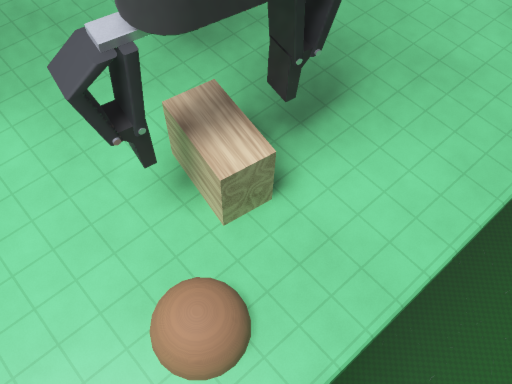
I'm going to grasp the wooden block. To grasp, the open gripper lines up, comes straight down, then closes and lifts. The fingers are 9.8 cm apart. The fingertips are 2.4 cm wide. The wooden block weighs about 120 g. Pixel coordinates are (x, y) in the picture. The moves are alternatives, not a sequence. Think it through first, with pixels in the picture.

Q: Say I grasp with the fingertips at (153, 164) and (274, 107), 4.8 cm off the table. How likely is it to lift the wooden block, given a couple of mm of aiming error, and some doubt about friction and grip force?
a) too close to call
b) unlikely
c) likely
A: Way in: clear.
The fingers overlap it by 1.1 cm from their tips.
Width at the pads: 4.2 cm
Once gripped, the pads press on it head-on.
Weight: about 120 g
Center of mass: (218, 152), 0.1 cm horizontally from the middle of where it's gripped
The pads can hold that.
Answer: c

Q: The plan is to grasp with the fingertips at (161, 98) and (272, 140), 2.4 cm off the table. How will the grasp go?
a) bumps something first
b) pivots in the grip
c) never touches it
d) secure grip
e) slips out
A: Way in: clear.
The fingers overlap it by 3.5 cm from their tips.
They meet a corner or a slope.
That's too steep for friction to hold.
Answer: e

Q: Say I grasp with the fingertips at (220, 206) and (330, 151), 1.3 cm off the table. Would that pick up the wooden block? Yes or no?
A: Way in: a finger hits the wooden block at (224, 178).
Answer: No

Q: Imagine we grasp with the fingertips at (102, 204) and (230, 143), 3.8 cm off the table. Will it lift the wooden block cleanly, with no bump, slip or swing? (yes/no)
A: Way in: a finger hits the wooden block at (221, 112).
Answer: no

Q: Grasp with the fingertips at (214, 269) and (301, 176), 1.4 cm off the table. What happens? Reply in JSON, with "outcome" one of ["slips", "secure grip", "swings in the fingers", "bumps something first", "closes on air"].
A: Way in: a finger hits the dome at (218, 284).
Answer: {"outcome": "bumps something first"}

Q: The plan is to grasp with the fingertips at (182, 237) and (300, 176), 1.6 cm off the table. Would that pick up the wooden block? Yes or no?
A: Way in: clear.
The fingers overlap it by 4.3 cm from their tips.
Width at the pads: 4.3 cm
Once gripped, the pads press on it head-on.
Weight: about 120 g
Center of mass: (218, 152), 3.8 cm horizontally from the middle of where it's gripped
The pads can hold that.
Answer: Yes

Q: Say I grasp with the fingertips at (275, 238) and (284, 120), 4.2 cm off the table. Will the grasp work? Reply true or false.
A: Way in: clear.
The fingers overlap it by 1.7 cm from their tips.
They meet a corner or a slope.
That's too steep for friction to hold.
Answer: false

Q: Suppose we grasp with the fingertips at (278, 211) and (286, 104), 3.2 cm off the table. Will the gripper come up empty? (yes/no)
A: Way in: clear.
The fingers overlap it by 2.7 cm from their tips.
They meet a corner or a slope.
That's too steep for friction to hold.
Answer: yes
